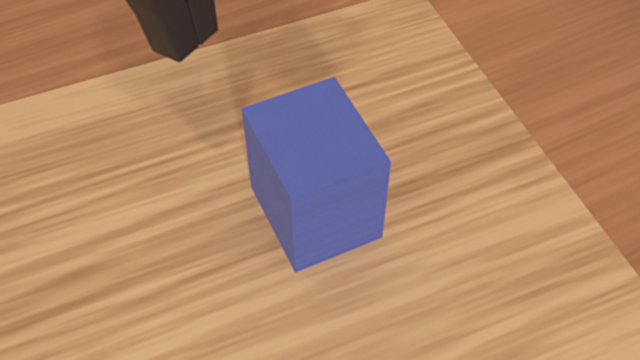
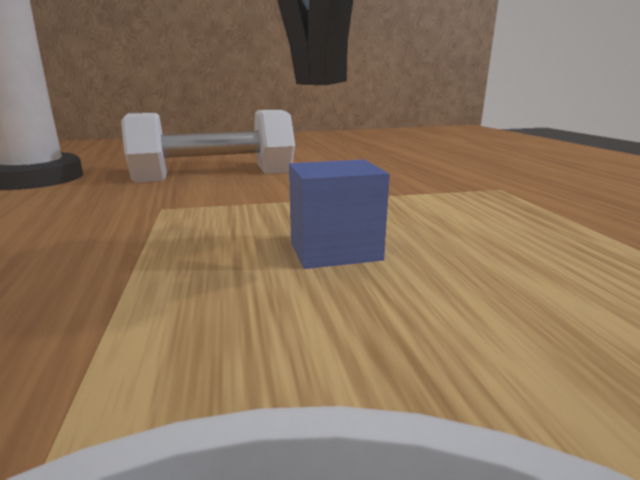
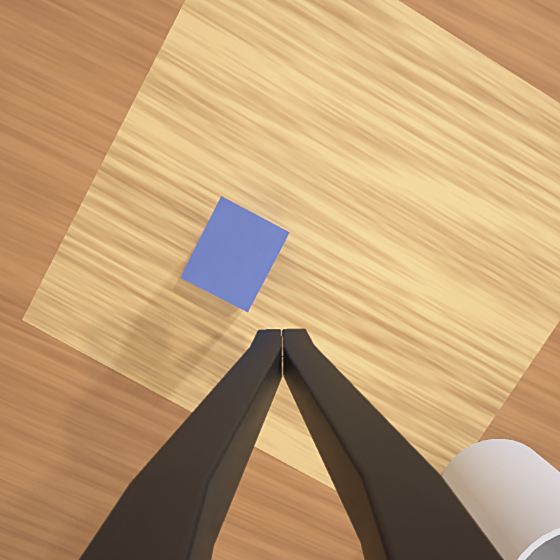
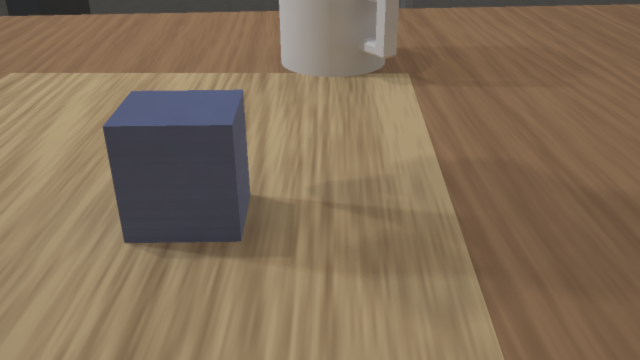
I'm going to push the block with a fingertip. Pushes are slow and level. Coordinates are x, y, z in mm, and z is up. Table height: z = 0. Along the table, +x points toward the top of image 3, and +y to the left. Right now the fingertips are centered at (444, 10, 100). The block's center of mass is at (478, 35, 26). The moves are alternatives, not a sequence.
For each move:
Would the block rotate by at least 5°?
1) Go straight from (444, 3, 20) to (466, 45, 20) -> Yes
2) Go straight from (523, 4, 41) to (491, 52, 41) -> Yes
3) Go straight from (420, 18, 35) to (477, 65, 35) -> Yes
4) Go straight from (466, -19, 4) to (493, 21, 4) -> Yes
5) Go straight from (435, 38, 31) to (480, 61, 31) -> Yes
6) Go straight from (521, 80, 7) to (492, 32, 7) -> Yes
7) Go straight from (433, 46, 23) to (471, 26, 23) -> Yes
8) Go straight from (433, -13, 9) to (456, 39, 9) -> Yes
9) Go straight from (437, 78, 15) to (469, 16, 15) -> Yes
